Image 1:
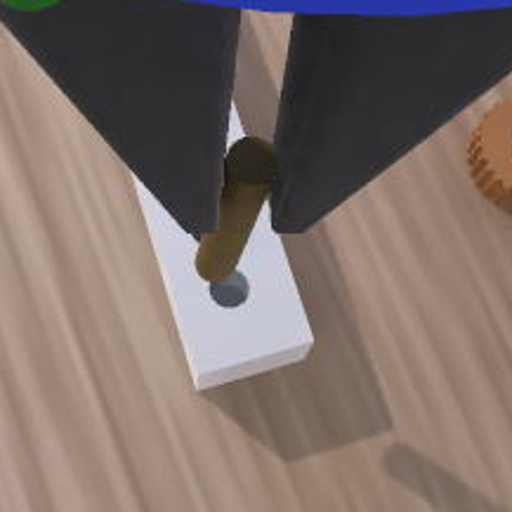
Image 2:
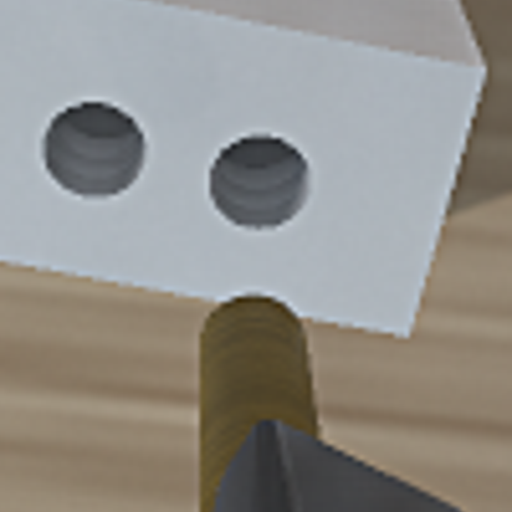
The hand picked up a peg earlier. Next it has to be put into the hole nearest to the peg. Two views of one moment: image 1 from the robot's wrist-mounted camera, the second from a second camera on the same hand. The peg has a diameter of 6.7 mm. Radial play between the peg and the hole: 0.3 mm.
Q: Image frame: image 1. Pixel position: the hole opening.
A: (229, 288)
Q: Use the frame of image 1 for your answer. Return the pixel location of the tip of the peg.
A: (215, 263)
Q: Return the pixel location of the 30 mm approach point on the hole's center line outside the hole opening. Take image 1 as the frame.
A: (238, 235)
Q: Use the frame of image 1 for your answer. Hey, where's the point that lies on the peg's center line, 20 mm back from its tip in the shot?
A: (231, 218)
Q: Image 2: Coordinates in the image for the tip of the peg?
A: (252, 344)
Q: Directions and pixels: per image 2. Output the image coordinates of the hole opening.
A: (259, 182)
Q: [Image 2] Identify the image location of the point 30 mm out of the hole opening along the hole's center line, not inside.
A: (271, 400)
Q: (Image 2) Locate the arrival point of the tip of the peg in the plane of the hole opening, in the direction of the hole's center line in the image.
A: (248, 222)
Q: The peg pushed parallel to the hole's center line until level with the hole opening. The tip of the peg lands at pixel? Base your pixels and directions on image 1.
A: (212, 292)
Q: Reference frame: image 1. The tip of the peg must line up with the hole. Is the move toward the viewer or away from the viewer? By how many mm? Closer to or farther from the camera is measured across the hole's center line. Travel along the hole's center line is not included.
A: 1.2 mm away
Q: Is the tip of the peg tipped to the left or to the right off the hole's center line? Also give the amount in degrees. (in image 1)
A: 4.7 degrees left
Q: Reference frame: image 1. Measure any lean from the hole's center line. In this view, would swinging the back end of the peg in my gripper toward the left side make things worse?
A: No
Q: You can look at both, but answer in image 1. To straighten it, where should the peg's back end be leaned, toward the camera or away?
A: It should be leaned toward the camera.
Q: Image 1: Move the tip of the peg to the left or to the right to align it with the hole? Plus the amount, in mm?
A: 2.9 mm right
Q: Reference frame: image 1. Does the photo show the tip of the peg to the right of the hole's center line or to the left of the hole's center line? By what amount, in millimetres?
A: 2.9 mm left
